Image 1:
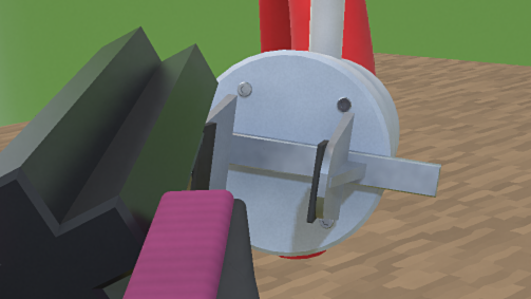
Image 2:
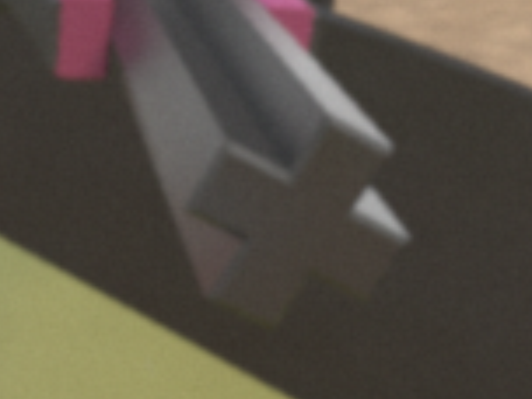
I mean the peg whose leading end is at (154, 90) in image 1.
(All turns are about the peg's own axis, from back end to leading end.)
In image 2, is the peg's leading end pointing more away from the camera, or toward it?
Toward
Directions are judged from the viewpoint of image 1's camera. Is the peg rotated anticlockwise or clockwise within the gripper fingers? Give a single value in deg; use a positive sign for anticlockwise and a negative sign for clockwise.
25
